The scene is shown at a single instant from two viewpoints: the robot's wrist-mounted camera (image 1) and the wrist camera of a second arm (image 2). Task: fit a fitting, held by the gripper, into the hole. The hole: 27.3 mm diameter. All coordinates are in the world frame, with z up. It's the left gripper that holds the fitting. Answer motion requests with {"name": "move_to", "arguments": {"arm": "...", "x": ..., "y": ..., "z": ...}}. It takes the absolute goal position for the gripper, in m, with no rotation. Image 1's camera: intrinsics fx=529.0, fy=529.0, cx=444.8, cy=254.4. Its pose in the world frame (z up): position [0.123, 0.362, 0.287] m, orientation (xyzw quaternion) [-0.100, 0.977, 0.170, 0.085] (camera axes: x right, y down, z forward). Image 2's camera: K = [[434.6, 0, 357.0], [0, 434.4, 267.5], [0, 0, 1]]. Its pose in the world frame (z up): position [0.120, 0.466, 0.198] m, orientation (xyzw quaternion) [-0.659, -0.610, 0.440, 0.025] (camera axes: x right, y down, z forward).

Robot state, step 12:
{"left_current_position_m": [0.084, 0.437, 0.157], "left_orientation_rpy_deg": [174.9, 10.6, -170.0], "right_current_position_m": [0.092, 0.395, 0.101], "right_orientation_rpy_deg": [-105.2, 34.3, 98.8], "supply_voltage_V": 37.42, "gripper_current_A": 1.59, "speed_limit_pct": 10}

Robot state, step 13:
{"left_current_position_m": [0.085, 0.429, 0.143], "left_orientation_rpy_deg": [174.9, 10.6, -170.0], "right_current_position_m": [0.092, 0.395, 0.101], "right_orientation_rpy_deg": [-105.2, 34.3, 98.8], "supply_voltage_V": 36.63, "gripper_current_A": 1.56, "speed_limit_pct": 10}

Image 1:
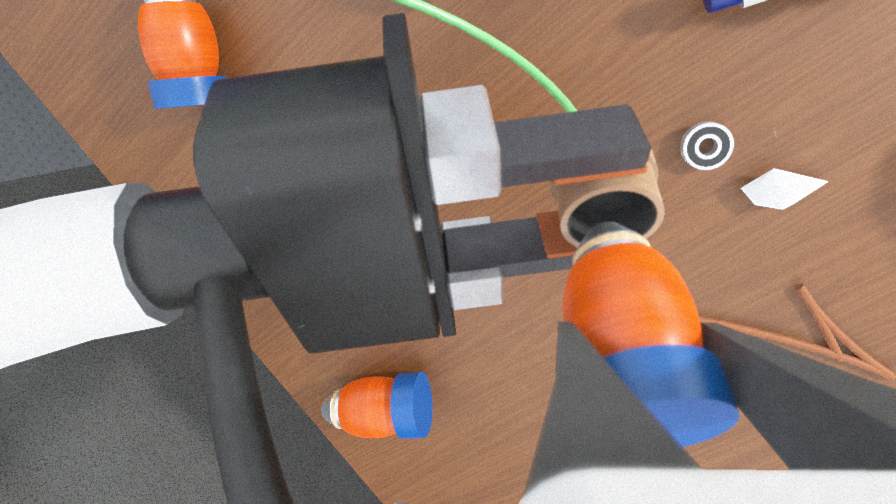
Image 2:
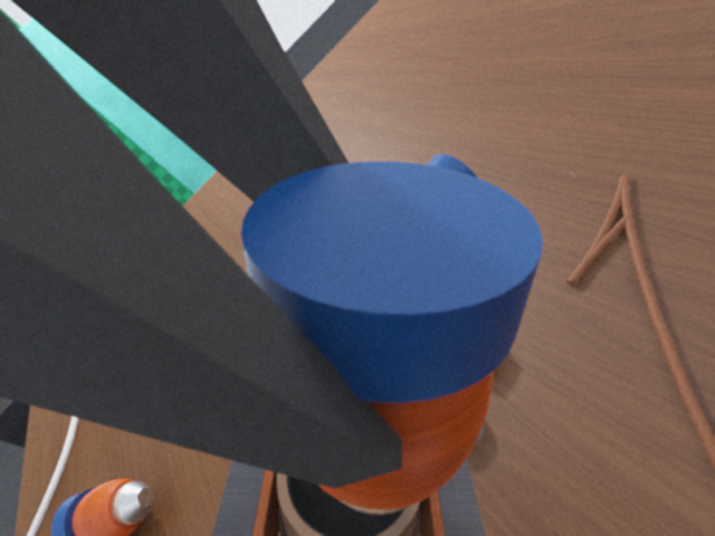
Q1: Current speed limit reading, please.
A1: 10%
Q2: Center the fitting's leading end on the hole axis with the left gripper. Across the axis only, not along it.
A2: {"name": "move_to", "arguments": {"arm": "left", "x": 0.084, "y": 0.424, "z": 0.146}}
